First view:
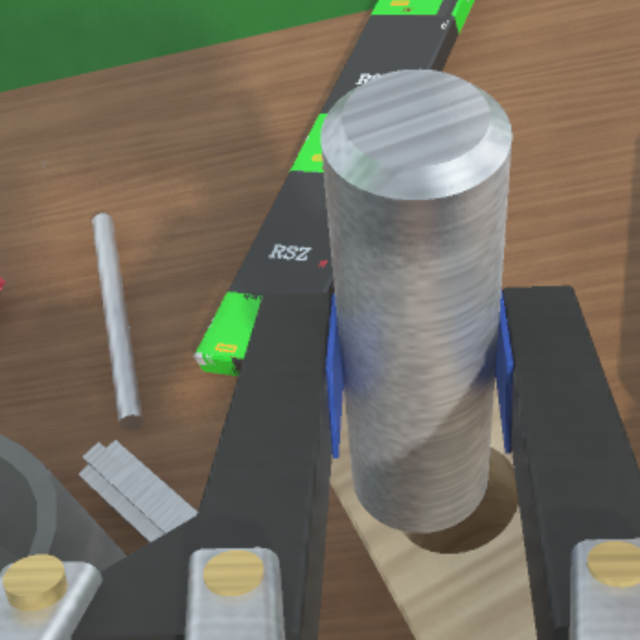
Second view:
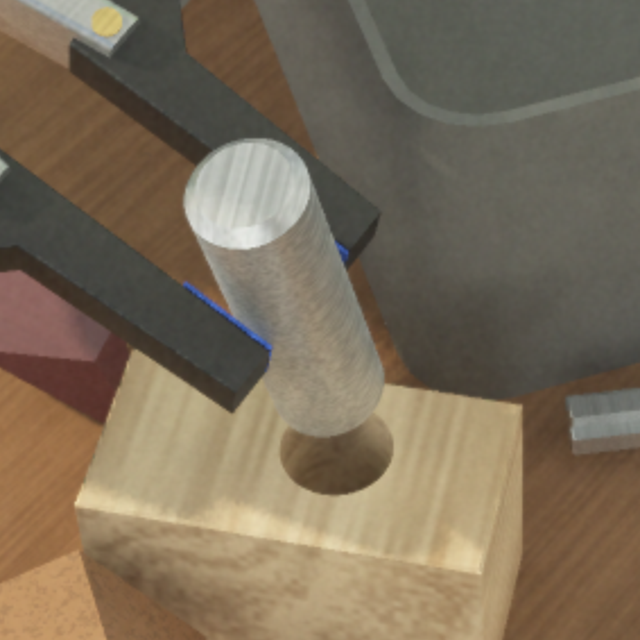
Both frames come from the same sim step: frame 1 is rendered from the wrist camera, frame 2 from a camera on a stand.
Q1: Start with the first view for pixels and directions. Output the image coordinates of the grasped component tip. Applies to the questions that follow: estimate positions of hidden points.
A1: [420, 482]
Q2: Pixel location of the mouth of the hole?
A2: [456, 496]
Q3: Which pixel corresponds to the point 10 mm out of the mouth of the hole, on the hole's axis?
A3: [439, 456]
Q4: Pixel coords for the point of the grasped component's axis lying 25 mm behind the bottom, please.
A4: [418, 362]
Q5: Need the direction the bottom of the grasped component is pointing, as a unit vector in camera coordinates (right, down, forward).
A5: [0.03, 0.62, 0.78]
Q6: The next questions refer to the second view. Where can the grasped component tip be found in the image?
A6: [330, 390]
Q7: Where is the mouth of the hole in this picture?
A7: [336, 448]
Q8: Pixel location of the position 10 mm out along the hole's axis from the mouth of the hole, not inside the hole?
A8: [333, 407]
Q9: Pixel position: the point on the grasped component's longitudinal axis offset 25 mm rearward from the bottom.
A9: [297, 311]
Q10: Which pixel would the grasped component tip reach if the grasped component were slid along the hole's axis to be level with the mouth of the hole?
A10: [333, 427]
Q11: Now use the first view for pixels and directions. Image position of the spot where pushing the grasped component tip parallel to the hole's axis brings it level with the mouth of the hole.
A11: [436, 517]
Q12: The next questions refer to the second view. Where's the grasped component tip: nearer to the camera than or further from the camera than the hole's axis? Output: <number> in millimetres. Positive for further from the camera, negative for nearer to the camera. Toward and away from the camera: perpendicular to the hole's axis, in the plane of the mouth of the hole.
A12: 4
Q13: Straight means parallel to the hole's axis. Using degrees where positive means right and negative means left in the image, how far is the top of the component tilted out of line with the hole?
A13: -9°
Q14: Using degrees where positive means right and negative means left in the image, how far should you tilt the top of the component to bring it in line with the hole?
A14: 9°
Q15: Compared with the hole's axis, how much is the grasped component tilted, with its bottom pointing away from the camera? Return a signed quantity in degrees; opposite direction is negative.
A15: 10
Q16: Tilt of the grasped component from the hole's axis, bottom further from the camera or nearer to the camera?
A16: Further
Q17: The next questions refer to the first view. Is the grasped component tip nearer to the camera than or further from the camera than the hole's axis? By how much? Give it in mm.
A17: 2 mm nearer
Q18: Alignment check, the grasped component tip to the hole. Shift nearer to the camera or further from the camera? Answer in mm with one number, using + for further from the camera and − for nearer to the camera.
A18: 2
